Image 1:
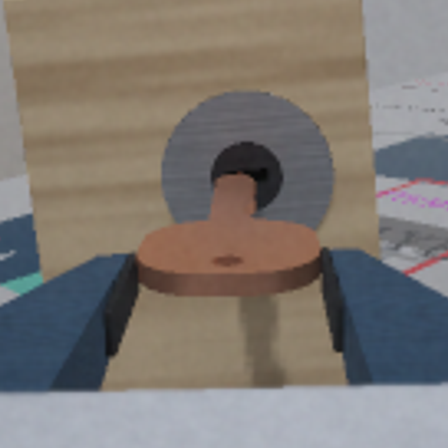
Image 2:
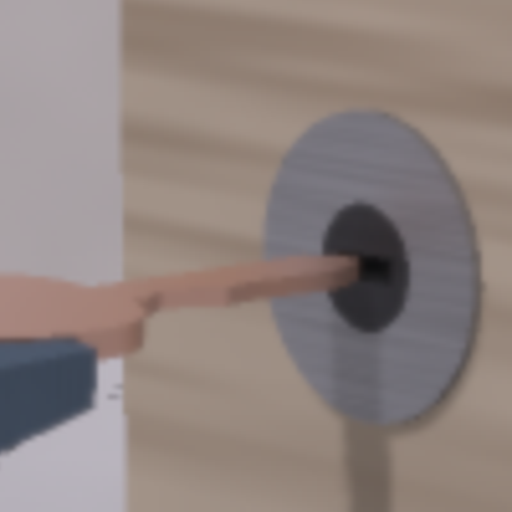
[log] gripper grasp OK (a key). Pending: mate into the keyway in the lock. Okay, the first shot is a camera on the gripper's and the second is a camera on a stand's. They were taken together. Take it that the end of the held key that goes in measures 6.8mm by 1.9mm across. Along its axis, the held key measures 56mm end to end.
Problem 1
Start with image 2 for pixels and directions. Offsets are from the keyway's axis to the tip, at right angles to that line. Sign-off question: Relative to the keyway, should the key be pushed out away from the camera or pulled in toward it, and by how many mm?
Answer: In toward the camera, 1.8 mm
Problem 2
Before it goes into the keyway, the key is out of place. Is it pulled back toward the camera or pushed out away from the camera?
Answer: Pushed out
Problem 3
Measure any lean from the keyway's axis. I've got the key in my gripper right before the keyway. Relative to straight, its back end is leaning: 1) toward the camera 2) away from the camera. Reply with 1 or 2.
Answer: 1
